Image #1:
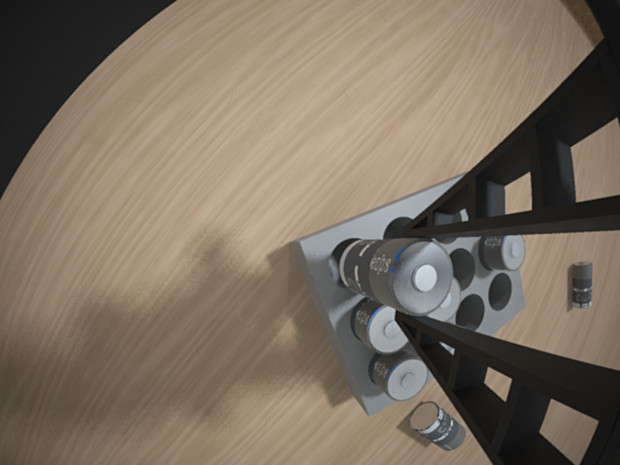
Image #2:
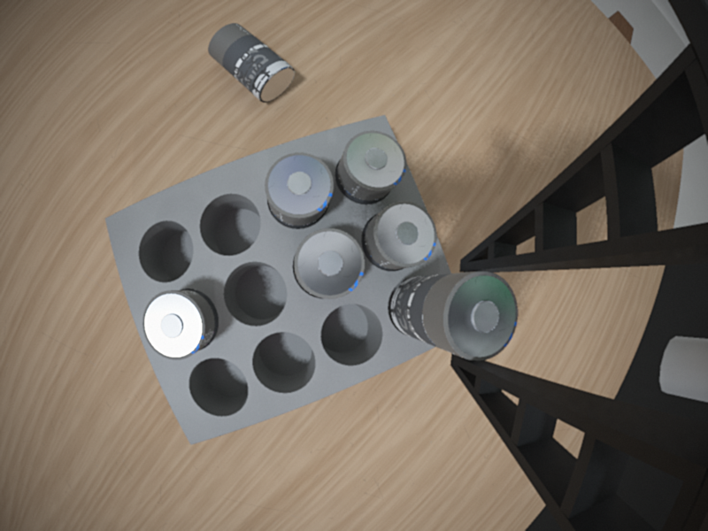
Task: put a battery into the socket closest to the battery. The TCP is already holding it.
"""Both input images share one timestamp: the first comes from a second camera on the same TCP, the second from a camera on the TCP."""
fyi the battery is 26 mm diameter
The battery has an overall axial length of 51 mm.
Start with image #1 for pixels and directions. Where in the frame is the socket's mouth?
(354, 264)
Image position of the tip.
(364, 266)
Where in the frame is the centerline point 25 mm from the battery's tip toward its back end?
(388, 271)
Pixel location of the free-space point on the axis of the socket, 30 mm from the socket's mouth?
(380, 269)
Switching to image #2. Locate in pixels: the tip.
(419, 307)
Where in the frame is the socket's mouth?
(416, 306)
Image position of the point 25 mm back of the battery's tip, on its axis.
(445, 311)
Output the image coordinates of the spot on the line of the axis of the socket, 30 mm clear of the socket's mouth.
(446, 311)
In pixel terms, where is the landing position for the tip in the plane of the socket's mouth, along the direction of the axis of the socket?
(412, 306)
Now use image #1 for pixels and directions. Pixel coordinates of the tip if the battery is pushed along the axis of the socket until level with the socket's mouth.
(358, 265)
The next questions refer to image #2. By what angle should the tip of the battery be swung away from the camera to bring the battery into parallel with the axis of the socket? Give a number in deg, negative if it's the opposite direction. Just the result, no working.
0
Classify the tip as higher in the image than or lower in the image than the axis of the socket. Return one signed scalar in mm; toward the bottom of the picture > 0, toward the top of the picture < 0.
0.0
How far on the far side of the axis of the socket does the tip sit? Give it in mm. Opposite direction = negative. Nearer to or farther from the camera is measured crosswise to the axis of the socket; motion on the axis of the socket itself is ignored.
-2.1
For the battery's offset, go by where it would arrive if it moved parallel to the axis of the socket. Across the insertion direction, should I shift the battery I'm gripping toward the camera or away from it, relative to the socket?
I should shift it away from the camera.
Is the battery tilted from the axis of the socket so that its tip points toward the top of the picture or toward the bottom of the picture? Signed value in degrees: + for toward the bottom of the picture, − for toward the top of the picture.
0
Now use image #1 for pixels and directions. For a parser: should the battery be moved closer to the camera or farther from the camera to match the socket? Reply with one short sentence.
It should be moved closer to the camera.
